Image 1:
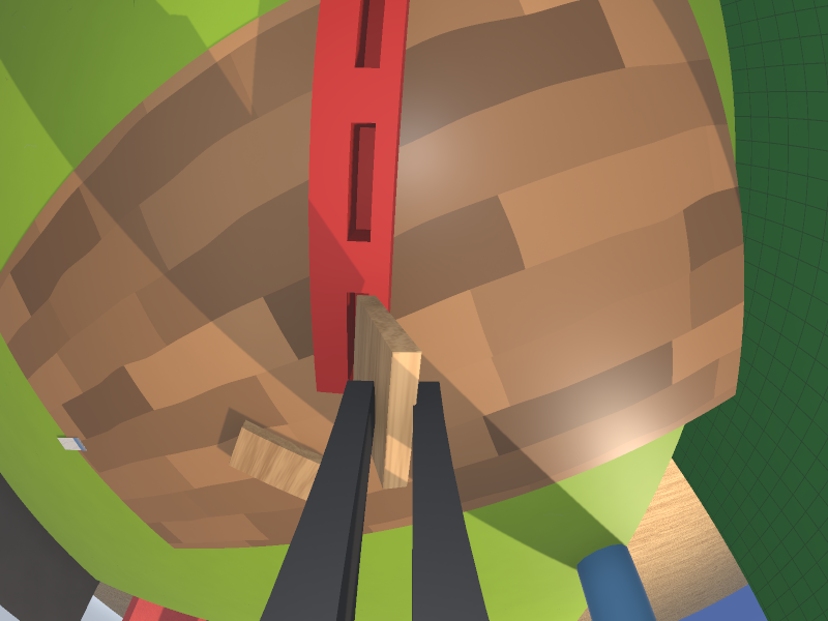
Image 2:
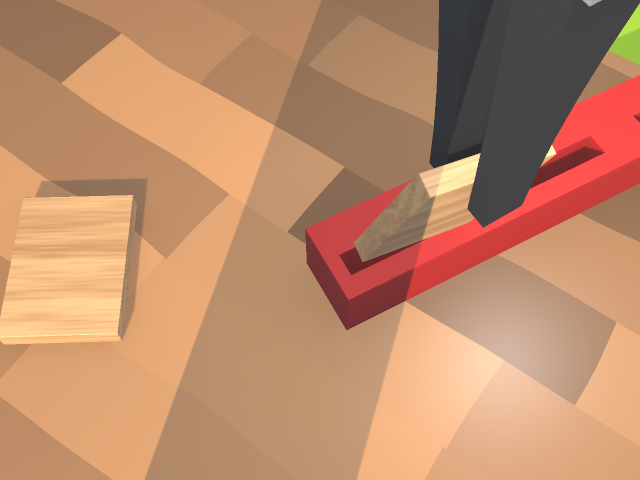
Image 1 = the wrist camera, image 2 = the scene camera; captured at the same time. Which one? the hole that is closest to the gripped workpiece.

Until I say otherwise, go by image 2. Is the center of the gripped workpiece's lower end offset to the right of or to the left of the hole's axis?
Right
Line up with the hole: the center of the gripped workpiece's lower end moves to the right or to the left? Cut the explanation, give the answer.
Left
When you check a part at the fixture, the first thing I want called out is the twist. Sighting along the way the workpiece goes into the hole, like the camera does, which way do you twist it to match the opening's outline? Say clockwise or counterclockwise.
counterclockwise
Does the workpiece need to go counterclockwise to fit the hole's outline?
Yes
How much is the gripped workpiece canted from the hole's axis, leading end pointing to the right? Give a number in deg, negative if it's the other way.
-17
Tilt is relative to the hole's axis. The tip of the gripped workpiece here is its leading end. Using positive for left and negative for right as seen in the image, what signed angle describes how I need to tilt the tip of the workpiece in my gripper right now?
-17°
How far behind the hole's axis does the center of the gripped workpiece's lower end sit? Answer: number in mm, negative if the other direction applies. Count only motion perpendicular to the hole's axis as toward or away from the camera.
-1.1
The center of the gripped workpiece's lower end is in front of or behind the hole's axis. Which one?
In front
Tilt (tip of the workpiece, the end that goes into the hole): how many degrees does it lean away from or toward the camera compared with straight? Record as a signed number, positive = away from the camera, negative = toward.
7°
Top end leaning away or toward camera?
toward
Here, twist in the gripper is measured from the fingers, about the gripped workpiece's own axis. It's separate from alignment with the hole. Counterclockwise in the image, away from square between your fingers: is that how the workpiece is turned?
No
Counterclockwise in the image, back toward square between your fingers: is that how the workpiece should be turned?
Yes
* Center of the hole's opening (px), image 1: [357, 342]
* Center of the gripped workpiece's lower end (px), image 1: [363, 347]
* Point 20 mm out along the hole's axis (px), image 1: [350, 369]
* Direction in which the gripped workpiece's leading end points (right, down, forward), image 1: [-0.29, -0.27, 0.92]
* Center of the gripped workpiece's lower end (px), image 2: [412, 232]
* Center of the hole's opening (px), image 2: [400, 238]
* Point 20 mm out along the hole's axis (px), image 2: [406, 206]
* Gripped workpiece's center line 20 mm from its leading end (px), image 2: [436, 210]
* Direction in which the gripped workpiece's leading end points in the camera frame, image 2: [-0.26, 0.31, 0.91]
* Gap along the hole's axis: 7.0 mm
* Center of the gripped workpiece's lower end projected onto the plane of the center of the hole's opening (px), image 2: [409, 243]
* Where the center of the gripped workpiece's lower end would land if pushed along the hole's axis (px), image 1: [365, 338]
